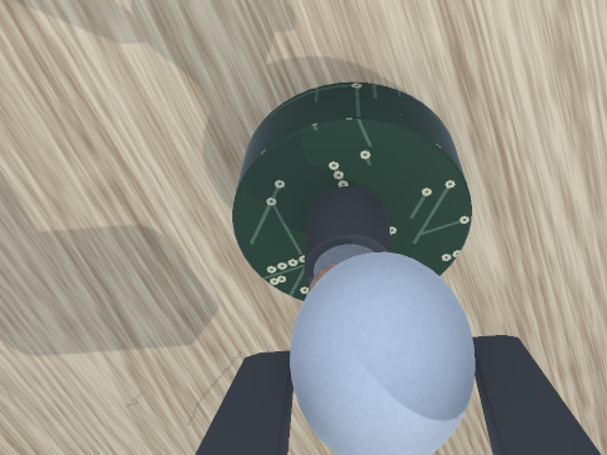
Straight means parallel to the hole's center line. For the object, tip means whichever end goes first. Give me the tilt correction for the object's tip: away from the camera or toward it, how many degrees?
Toward the camera, 35°
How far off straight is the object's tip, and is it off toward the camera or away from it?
35°, away from the camera
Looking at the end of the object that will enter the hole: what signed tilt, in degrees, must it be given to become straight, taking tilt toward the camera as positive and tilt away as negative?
35°
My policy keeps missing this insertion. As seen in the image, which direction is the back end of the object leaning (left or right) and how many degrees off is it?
Right, 12 degrees
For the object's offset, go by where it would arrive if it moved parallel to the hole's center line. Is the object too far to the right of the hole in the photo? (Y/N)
N
